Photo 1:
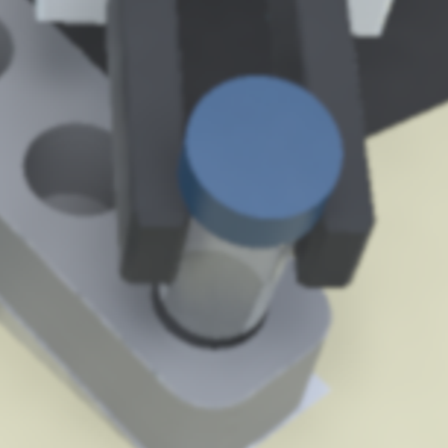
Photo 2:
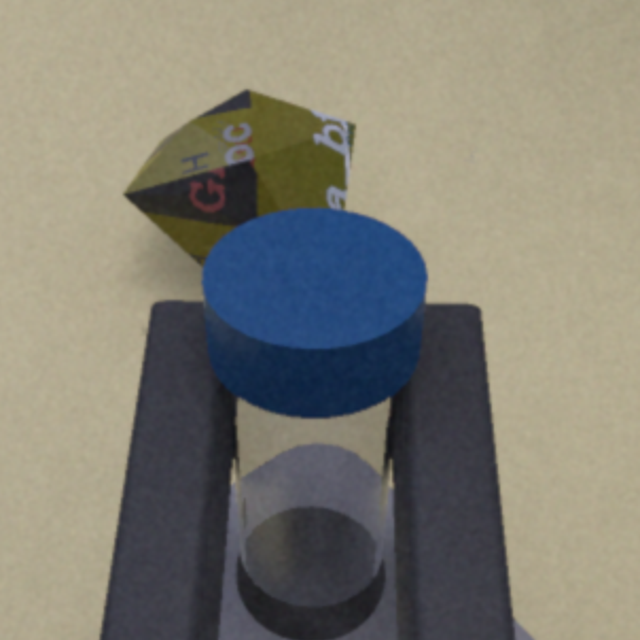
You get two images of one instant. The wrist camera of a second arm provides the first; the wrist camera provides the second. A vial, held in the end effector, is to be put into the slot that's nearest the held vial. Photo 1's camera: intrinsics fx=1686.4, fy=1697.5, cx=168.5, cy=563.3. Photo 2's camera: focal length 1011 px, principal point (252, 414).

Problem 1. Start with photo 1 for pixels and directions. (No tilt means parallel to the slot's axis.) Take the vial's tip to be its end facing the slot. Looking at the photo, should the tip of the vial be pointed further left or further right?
It should be pointed further right.

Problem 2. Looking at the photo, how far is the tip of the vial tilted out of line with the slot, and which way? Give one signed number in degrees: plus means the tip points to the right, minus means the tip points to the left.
-2°

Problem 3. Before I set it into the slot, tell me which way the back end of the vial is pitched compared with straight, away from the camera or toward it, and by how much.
Toward the camera by 9°

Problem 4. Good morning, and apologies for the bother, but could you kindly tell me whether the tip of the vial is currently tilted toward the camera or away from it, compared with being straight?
Away

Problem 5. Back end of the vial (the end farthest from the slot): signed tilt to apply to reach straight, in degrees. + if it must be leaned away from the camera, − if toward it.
9°

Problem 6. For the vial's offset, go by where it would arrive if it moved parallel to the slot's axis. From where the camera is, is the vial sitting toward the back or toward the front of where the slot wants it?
front

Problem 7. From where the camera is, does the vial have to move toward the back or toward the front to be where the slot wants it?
back

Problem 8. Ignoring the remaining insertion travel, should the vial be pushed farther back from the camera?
Yes.
